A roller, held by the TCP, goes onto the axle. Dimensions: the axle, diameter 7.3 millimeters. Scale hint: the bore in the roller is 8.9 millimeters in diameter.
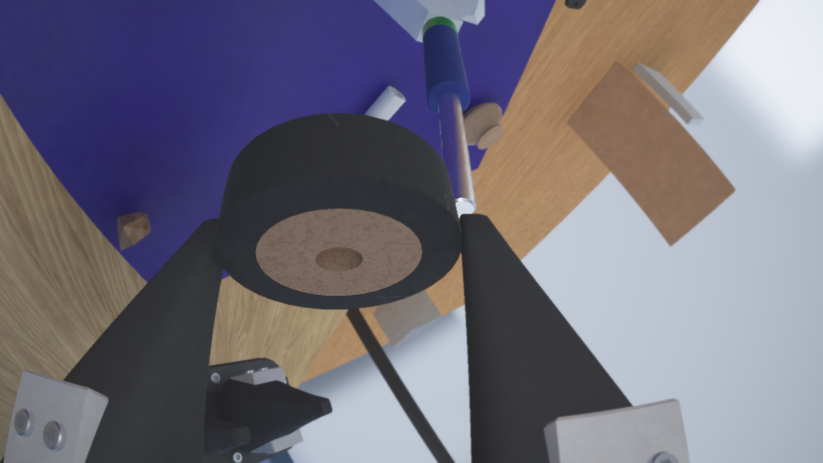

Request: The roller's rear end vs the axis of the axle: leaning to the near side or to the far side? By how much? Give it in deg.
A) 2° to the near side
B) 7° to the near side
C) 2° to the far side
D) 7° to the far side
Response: C
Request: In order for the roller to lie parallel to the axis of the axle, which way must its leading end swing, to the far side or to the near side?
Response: far side
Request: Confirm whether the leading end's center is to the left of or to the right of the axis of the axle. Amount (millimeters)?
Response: 27.4 mm left
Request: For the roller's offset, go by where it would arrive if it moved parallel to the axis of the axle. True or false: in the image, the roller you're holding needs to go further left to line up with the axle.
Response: False
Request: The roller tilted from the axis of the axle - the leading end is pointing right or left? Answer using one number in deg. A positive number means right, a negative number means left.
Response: -6
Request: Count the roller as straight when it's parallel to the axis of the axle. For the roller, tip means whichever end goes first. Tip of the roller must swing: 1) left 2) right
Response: 2
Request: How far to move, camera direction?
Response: 12.1 mm away from the camera.
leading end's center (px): [338, 198]
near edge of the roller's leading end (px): [322, 110]
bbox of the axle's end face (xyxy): [448, 201, 473, 217]
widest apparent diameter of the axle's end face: 25 px
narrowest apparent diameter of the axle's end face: 16 px
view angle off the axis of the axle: 51°
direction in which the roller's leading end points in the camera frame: [-0.11, -0.82, 0.56]
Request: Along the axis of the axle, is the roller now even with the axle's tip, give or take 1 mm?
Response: no
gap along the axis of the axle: 7.0 mm
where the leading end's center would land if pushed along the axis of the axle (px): [342, 173]
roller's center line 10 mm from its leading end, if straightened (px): [333, 237]
